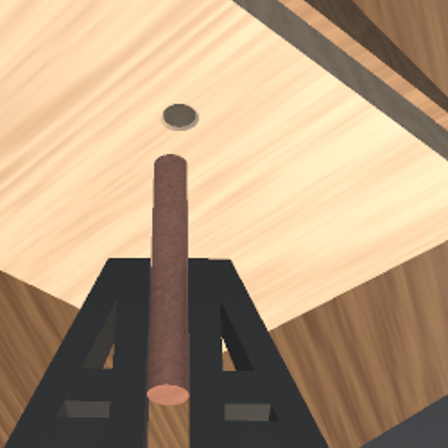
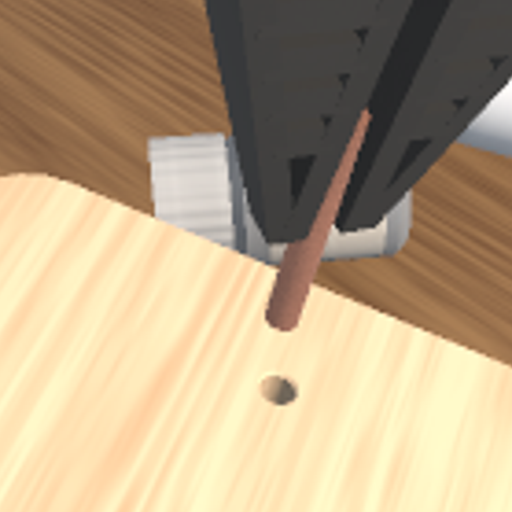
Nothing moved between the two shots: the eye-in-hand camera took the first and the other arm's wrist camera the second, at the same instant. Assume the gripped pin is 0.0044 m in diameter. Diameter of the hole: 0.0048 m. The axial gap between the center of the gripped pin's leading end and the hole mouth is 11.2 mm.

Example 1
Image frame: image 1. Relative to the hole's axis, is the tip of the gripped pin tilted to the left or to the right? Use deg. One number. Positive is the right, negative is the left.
0

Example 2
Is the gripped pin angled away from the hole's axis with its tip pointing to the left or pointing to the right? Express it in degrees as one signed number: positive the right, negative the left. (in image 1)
0

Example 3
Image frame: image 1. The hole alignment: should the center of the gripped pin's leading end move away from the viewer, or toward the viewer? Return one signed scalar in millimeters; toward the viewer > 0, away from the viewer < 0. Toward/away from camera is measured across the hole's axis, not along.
-2.7

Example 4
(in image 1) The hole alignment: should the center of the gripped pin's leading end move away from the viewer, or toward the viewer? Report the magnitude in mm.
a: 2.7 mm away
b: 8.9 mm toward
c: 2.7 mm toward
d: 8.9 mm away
a
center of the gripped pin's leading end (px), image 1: [170, 165]
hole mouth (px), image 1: [179, 117]
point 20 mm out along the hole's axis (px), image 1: [179, 232]
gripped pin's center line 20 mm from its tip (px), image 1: [169, 297]
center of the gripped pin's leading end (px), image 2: [281, 317]
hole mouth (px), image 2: [278, 387]
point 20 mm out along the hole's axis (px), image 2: [315, 284]
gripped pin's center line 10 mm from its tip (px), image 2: [300, 261]
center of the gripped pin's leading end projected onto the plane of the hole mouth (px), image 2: [262, 373]
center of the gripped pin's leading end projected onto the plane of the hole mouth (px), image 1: [171, 104]

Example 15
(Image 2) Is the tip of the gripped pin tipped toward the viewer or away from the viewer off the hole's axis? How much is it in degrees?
1° toward
